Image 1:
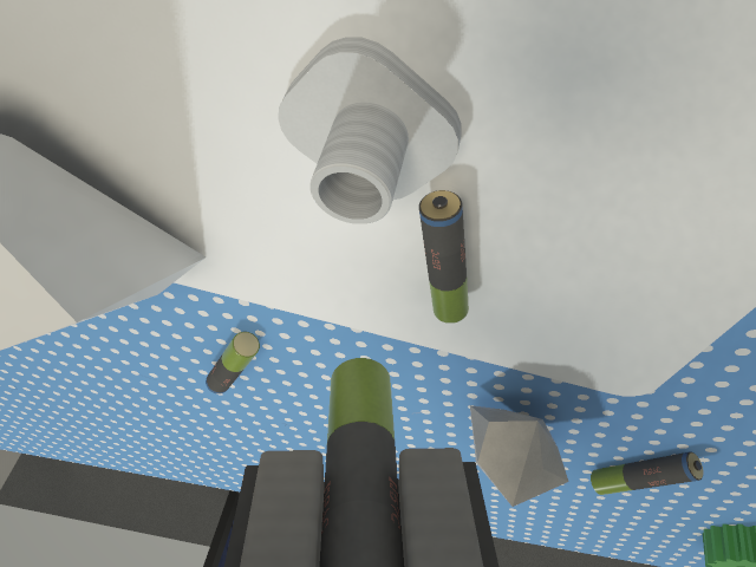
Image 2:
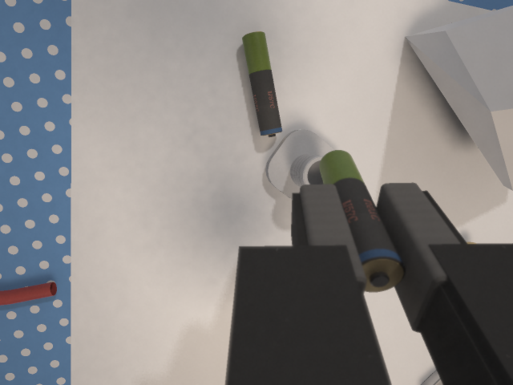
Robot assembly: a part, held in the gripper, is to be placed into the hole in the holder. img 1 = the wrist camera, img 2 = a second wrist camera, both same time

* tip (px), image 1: (360, 380)
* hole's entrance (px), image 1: (350, 196)
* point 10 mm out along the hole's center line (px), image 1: (337, 233)
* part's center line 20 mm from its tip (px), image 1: (361, 466)
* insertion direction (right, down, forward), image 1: [0.21, -0.79, 0.58]
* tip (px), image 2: (335, 164)
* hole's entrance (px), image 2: (321, 175)
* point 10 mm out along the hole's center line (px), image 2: (331, 178)
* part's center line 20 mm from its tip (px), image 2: (350, 202)
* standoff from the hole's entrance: 35.3 mm
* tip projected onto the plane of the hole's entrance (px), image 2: (299, 157)
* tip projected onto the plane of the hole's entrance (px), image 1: (398, 231)
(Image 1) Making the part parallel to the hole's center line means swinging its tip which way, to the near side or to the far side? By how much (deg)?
27 degrees to the near side
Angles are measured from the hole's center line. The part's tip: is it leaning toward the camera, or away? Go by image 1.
away
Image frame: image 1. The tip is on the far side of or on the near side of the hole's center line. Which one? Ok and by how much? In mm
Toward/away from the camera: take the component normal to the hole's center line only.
6.2 mm to the far side
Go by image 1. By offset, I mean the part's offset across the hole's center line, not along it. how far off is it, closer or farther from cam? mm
farther, 6.2 mm
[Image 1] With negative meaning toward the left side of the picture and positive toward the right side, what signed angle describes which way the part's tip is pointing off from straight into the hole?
-8°
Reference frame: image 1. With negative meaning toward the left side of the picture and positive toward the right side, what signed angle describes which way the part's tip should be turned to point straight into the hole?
+8°
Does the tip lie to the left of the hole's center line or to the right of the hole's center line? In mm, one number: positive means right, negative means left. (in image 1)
11.4
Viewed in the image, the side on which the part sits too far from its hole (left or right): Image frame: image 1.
Right
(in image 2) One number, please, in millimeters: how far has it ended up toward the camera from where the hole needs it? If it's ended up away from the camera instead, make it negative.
+12.0 mm
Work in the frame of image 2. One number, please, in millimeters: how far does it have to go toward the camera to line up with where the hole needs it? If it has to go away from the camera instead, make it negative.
-12.0 mm
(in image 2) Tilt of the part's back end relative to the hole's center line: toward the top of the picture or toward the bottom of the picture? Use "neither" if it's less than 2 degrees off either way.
down
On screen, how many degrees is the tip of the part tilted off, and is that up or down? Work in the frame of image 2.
27°, up
